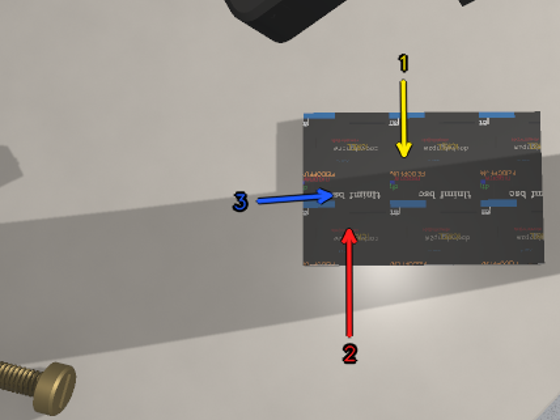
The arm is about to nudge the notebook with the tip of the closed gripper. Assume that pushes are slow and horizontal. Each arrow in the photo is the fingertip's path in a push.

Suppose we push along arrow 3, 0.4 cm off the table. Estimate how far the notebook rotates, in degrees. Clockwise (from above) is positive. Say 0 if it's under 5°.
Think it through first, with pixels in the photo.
The push goes from [258, 201] to [330, 195].
In the photo, it goes mostly right.
The center of mass is at [421, 189].
The push's line passes through the center of mass.
Pushing right, through the center of mass, slides it with almost no turn.
Answer: 0
